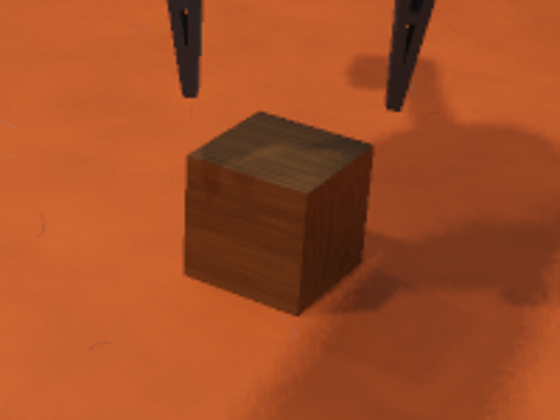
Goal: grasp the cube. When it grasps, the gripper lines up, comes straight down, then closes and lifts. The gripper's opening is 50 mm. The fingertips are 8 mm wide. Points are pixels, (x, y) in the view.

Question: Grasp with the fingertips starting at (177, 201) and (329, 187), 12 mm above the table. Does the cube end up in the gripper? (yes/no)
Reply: no
